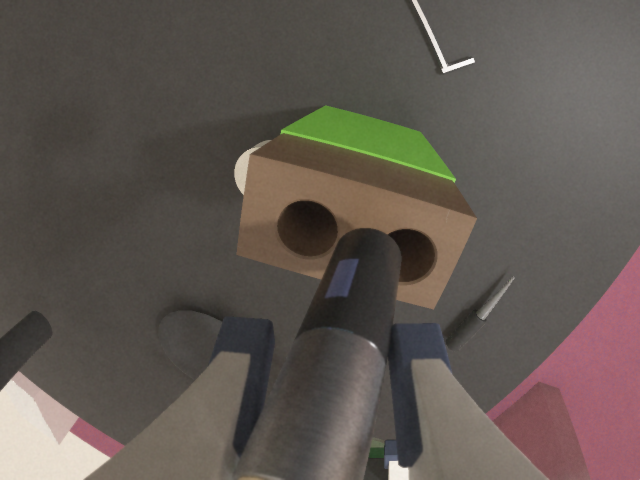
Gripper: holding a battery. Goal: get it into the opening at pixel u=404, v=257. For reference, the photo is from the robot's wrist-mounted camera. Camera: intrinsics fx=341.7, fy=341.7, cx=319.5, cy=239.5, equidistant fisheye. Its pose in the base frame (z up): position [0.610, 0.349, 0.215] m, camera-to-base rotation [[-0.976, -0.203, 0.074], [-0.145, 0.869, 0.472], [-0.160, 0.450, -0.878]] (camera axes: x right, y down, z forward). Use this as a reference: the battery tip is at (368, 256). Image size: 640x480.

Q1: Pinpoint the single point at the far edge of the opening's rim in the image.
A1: (404, 283)
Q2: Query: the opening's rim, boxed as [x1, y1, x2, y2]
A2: [374, 230, 435, 283]
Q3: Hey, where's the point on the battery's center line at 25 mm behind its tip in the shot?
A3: (350, 319)
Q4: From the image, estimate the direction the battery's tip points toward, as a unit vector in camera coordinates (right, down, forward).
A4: [0.26, -0.50, 0.83]
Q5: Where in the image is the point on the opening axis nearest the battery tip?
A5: (406, 276)
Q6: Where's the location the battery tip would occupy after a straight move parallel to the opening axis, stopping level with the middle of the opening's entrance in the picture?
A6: (369, 239)
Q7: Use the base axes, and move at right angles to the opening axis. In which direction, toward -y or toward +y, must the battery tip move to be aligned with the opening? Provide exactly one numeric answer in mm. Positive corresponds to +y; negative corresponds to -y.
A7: 4
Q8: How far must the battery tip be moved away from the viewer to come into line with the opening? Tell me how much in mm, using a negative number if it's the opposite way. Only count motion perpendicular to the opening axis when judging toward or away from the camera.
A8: 7
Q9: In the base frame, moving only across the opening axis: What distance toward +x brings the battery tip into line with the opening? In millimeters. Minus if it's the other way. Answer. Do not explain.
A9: -12
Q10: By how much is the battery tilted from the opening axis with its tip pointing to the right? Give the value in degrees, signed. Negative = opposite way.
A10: 7
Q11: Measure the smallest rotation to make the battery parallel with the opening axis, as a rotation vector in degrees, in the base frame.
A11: [5, -5, 0]
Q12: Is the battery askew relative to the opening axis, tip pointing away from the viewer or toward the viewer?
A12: toward
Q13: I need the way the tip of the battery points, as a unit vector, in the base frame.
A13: [-0.09, -0.08, -0.99]
